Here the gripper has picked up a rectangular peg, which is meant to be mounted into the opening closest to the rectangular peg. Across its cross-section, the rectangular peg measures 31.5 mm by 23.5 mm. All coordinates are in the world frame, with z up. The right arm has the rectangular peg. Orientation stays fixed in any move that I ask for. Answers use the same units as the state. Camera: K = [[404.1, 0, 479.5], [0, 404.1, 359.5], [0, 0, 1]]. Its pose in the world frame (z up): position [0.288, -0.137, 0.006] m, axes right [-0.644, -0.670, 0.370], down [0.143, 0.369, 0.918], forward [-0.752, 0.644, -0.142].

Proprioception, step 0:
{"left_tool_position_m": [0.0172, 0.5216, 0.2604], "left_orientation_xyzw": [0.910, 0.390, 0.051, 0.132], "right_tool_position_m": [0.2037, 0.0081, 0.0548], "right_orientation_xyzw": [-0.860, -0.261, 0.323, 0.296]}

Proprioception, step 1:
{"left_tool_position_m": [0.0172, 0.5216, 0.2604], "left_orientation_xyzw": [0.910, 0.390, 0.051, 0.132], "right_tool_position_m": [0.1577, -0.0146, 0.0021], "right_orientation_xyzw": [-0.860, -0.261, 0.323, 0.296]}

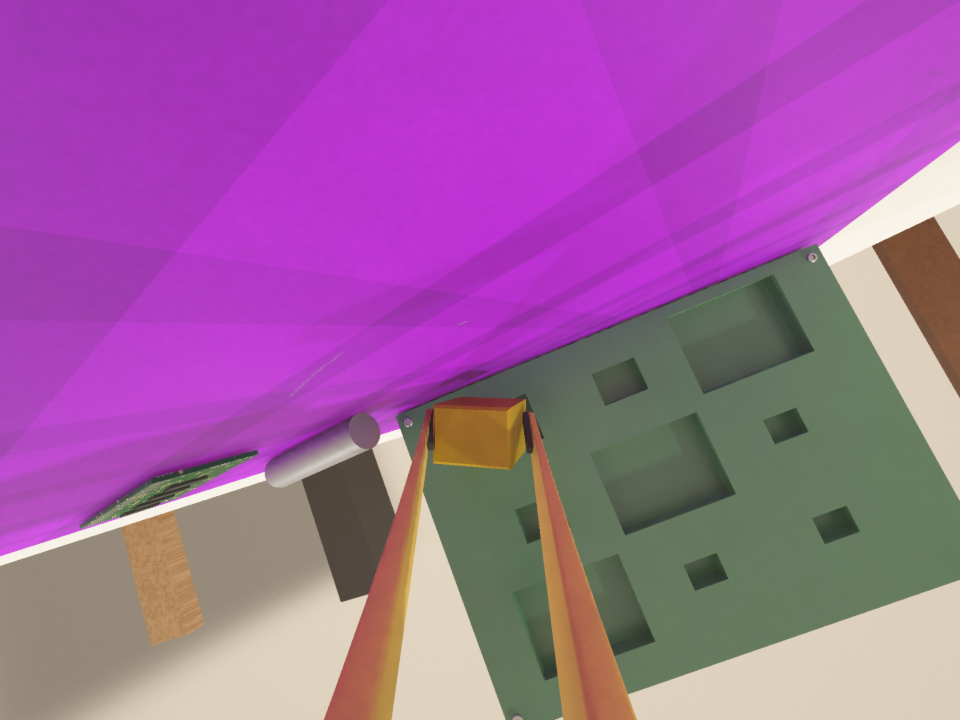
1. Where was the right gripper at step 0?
[0.2037, 0.0081, 0.0548]
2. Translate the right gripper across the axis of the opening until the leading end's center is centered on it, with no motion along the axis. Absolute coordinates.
[0.1555, -0.0175, 0.0068]
